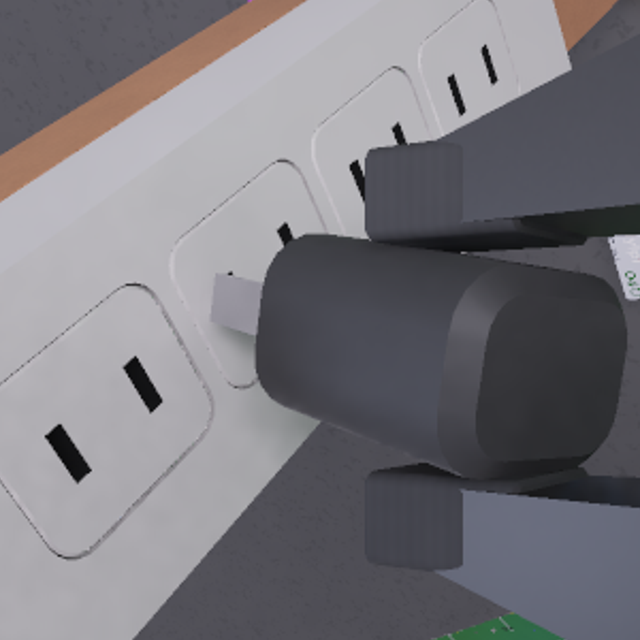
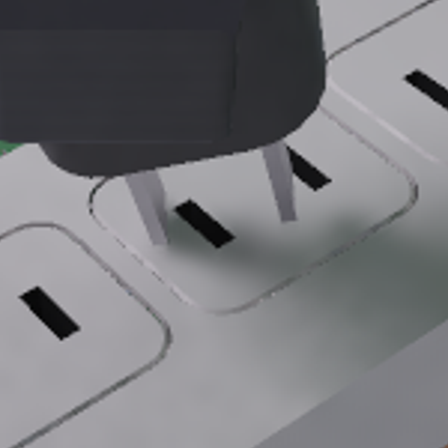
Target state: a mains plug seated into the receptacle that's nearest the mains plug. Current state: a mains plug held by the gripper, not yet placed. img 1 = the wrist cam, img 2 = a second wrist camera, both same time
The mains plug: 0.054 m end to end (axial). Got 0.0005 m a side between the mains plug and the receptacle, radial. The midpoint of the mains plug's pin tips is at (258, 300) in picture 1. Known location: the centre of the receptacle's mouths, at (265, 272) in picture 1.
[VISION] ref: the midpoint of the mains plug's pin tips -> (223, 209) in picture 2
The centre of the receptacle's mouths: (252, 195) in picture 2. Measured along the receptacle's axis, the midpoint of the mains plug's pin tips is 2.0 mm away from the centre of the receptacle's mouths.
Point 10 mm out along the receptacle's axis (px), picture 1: (320, 271)
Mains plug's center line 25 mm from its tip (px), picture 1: (372, 330)
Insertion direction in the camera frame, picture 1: [-0.83, -0.03, 0.55]
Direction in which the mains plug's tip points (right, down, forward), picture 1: [-0.68, -0.18, 0.71]
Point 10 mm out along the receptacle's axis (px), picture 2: (256, 117)
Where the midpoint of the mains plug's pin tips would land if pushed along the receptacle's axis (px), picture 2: (222, 224)
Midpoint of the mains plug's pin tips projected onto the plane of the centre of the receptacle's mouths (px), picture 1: (247, 300)

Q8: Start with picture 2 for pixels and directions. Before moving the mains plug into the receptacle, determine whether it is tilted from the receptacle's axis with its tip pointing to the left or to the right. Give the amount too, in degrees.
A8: Right, 11.9 deg

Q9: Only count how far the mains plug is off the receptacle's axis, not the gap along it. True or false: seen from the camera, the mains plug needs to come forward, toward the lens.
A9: False

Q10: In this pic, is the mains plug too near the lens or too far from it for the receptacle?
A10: Too near

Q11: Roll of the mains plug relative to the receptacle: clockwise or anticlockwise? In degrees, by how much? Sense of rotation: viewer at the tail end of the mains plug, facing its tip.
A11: Clockwise, 36.8 deg

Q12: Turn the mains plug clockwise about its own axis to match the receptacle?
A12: No

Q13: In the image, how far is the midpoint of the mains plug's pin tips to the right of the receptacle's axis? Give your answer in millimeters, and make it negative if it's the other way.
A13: -2.9

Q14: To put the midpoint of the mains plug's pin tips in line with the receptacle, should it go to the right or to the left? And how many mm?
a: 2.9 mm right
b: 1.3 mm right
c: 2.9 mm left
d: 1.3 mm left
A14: a

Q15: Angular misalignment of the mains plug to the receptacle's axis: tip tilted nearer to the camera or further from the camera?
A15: Further

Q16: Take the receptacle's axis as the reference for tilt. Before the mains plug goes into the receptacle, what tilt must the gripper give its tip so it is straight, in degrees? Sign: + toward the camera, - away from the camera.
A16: +9.9°

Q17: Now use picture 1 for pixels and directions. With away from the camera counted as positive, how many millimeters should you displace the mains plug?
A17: 3.4 mm

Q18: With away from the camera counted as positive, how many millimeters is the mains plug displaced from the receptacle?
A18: -3.4 mm
